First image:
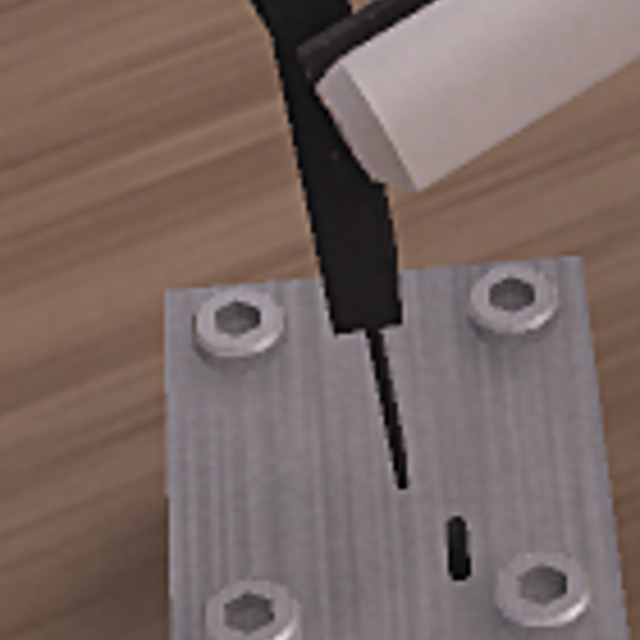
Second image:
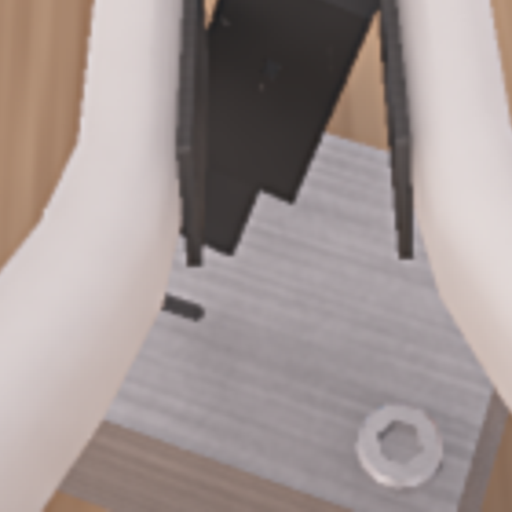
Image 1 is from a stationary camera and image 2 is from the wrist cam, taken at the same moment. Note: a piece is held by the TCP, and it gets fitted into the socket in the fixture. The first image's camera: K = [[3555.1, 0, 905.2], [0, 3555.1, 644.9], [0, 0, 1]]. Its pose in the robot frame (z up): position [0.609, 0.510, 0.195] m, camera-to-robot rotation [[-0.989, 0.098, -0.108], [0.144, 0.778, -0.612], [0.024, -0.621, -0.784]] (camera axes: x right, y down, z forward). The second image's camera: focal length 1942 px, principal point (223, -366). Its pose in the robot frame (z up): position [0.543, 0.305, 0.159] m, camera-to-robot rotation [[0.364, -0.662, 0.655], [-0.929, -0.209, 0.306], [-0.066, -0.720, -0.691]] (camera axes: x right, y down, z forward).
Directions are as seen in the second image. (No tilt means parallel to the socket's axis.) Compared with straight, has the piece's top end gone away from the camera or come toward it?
Toward
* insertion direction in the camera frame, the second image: [0.07, 0.72, 0.69]
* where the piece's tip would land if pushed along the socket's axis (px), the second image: (211, 279)
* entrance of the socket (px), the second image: (172, 304)
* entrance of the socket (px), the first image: (458, 548)

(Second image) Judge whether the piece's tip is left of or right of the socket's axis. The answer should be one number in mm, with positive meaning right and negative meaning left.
3.6

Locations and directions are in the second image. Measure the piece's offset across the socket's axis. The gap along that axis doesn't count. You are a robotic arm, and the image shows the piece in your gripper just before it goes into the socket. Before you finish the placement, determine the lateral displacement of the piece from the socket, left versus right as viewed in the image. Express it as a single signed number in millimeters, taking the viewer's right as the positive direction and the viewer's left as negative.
+3.6 mm

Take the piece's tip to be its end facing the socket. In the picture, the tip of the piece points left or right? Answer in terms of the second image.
left
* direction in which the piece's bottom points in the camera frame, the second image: [-0.19, 0.69, 0.70]
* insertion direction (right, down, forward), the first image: [-0.02, 0.62, 0.78]

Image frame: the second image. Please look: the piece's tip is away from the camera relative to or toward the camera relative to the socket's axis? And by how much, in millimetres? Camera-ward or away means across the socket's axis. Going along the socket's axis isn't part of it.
away, 1.6 mm
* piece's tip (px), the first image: (401, 468)
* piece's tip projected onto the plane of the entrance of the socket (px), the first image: (409, 527)
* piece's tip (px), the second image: (206, 242)
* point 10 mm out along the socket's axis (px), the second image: (161, 245)
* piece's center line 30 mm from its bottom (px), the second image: (279, 48)
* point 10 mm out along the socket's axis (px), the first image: (447, 453)

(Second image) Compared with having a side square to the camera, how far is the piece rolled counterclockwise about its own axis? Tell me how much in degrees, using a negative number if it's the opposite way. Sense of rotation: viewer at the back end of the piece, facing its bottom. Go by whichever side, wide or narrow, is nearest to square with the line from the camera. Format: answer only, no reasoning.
-2
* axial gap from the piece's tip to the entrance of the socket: 6.3 mm
